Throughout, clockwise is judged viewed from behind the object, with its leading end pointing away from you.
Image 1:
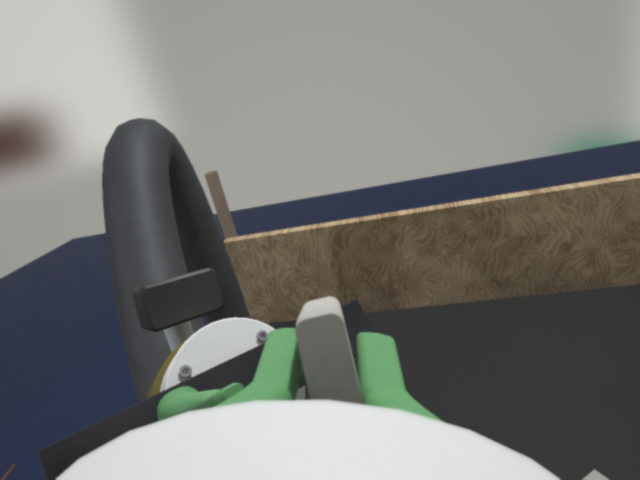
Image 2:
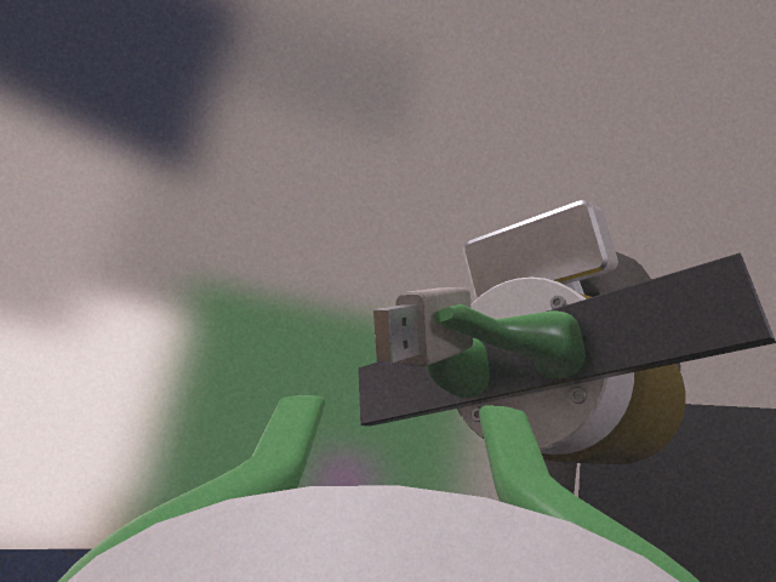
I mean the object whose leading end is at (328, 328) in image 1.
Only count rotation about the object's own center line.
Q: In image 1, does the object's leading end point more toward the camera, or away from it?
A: away
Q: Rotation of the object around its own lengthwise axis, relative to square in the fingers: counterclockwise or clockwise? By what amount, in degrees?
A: 16 deg counterclockwise
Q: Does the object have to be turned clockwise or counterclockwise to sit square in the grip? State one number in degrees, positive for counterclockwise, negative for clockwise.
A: -16
